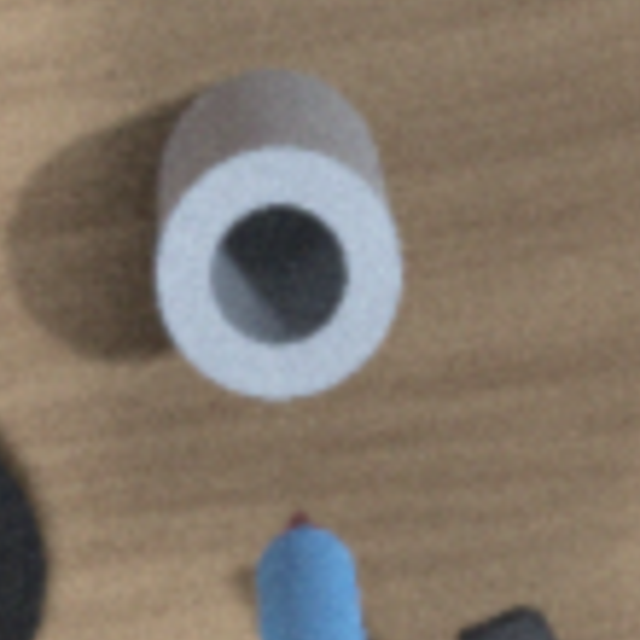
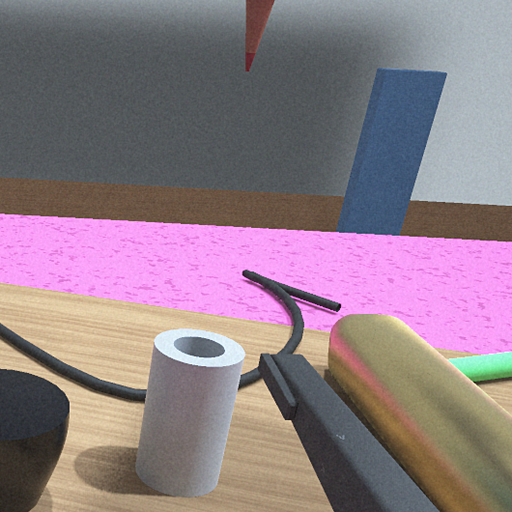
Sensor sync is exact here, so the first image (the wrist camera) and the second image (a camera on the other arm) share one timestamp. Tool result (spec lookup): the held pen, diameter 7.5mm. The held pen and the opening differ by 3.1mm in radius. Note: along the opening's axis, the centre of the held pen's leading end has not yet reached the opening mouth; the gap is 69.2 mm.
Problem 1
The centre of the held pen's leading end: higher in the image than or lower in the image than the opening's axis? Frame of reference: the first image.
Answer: lower
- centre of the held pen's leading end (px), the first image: (299, 513)
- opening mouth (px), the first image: (279, 275)
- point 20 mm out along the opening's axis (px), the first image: (284, 327)
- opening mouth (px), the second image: (199, 346)
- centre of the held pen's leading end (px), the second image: (247, 71)
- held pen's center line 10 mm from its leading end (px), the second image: (256, 22)
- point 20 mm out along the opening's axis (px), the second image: (211, 276)
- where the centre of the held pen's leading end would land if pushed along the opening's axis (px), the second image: (197, 349)
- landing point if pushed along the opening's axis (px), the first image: (278, 299)

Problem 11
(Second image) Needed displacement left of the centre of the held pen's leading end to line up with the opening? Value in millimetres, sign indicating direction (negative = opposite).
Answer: 0
